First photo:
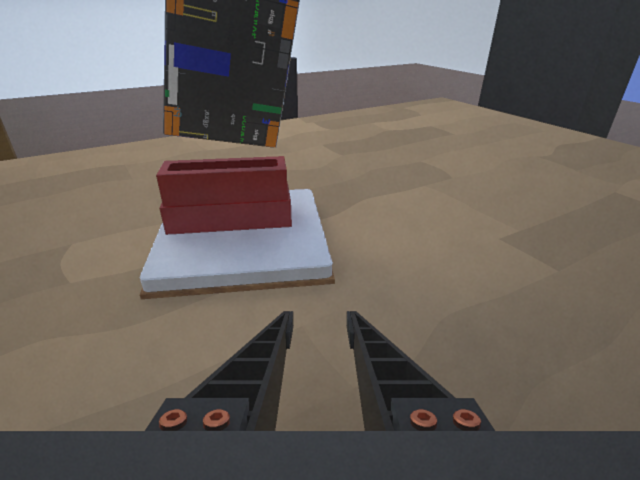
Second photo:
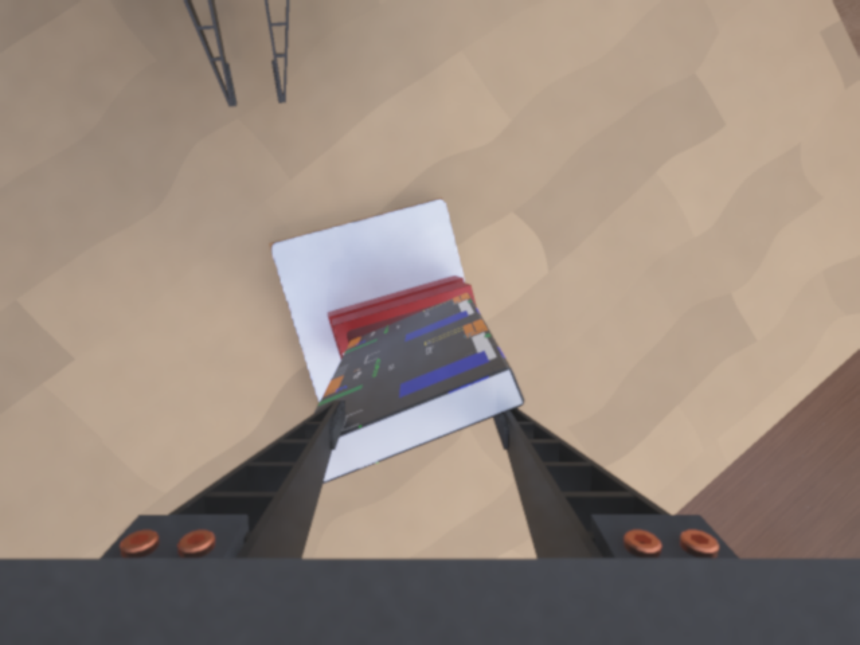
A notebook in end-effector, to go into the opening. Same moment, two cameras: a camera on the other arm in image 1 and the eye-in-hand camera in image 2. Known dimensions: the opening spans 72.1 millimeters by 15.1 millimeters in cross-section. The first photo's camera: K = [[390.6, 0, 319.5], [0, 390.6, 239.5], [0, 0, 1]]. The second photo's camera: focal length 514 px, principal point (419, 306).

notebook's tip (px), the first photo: (221, 138)
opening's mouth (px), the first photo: (223, 164)
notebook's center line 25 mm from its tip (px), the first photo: (225, 98)
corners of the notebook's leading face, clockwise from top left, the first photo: (164, 128), (272, 142), (276, 147), (163, 134)
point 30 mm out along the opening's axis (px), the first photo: (218, 119)
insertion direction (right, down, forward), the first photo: [-0.01, 0.85, 0.53]
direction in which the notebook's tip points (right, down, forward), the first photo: [-0.21, 0.85, 0.48]
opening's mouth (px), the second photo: (409, 325)
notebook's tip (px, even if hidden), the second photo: (412, 327)
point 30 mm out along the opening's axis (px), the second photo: (419, 335)
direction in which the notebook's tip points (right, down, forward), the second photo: [0.00, -0.19, 0.98]
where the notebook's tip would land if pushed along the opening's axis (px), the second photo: (406, 322)
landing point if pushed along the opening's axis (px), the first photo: (225, 166)

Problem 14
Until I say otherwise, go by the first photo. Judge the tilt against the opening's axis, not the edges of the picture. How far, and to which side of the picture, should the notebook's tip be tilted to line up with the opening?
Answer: 11.8° to the right

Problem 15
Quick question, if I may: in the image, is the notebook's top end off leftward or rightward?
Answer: It is off 11.8° rightward.

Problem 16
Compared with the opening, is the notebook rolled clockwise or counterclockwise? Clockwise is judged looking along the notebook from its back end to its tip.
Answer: counterclockwise

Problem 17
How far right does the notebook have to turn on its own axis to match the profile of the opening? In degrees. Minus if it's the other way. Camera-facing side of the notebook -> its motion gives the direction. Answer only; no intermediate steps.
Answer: -8.3

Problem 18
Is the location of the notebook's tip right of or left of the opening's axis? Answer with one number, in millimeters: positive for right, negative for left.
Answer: 0.7

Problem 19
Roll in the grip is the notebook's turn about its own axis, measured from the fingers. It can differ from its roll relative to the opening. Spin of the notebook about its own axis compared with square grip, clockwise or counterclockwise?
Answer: counterclockwise

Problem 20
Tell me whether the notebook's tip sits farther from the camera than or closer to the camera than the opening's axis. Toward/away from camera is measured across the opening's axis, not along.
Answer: closer

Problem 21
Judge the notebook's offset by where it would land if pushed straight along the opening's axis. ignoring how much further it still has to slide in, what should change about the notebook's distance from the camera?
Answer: make it farther

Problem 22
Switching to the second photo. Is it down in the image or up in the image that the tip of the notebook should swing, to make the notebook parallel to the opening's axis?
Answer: down
